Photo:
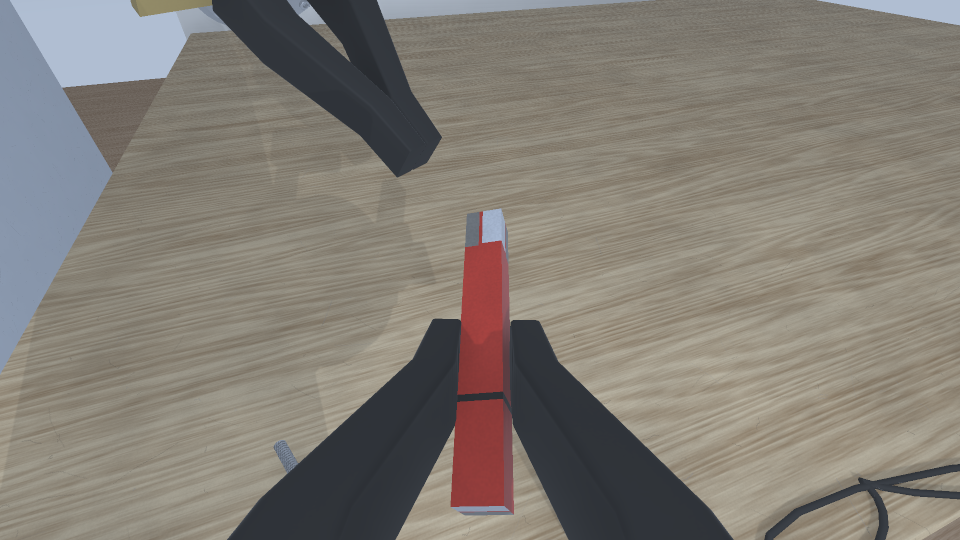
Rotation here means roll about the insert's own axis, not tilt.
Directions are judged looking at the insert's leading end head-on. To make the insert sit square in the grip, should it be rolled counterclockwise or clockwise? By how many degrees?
13° counterclockwise
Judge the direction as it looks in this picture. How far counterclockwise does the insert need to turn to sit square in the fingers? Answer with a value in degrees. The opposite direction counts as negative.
-13
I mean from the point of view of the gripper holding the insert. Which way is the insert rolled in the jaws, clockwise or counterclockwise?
counterclockwise
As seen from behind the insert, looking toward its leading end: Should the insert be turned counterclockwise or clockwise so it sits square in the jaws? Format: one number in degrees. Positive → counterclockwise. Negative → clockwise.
-13
